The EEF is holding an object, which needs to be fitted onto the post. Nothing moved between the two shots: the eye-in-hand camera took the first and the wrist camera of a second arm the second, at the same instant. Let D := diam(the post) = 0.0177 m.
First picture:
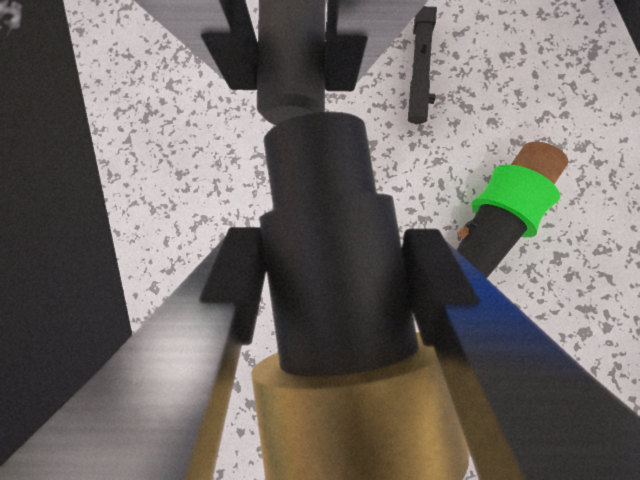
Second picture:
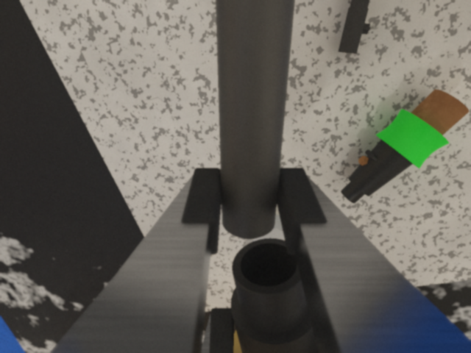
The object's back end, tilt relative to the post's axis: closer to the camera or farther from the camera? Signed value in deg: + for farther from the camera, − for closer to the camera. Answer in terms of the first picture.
-0.7

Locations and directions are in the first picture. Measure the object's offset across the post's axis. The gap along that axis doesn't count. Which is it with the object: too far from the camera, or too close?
Too close to the camera, 9.2 mm.

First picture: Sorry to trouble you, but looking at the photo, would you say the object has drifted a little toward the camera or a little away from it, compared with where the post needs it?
toward

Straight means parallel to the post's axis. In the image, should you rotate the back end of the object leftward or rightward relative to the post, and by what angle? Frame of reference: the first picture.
Leftward, 9.1°

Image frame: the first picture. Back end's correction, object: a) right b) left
b
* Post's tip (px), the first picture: [290, 117]
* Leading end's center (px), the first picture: [314, 134]
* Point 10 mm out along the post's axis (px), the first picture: [290, 155]
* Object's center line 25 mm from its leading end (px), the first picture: [330, 240]
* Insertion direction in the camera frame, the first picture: [0.01, -1.00, 0.07]
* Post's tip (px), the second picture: [248, 225]
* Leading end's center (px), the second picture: [268, 262]
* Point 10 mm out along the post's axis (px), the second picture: [247, 247]
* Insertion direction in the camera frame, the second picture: [0.00, -0.88, -0.47]
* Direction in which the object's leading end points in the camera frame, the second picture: [-0.16, -0.87, -0.46]
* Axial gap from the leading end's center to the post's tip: 7.9 mm
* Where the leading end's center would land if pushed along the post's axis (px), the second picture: [269, 244]
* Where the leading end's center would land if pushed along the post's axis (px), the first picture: [314, 102]
